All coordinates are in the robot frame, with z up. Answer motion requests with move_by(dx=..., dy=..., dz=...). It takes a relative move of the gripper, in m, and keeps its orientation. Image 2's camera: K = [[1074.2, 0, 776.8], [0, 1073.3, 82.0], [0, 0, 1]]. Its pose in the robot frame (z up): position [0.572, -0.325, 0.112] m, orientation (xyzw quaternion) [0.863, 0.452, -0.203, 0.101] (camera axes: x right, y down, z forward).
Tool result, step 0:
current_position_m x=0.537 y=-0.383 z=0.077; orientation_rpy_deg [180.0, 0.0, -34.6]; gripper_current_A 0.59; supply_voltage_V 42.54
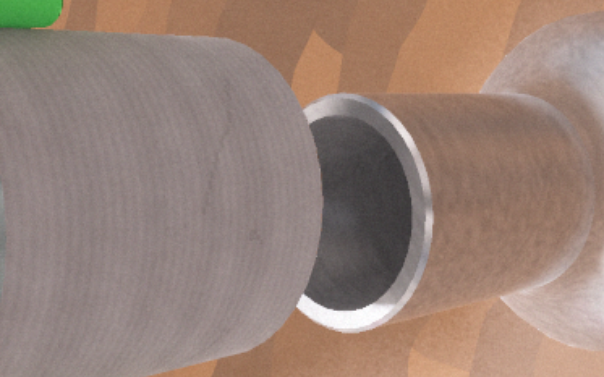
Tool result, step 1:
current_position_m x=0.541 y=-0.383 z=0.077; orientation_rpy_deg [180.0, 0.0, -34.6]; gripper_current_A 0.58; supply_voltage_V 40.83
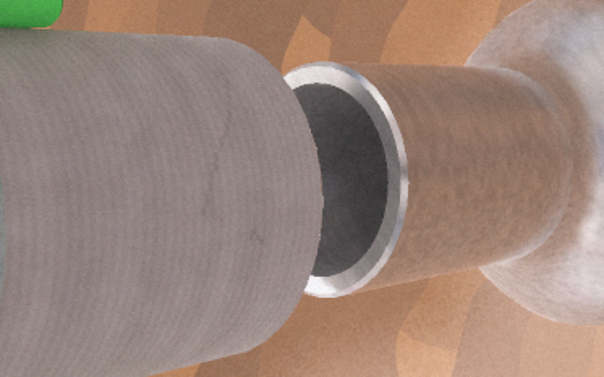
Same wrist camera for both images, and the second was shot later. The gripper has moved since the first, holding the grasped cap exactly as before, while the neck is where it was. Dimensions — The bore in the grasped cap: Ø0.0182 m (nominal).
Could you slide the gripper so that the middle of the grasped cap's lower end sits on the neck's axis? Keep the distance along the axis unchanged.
move_by(dx=0.000, dy=0.000, dz=0.000)
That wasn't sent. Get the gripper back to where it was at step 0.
move_by(dx=-0.004, dy=0.000, dz=0.000)
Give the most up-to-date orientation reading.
[180.0, 0.0, -34.6]
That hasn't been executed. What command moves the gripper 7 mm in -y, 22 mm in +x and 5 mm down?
move_by(dx=0.022, dy=-0.007, dz=-0.005)
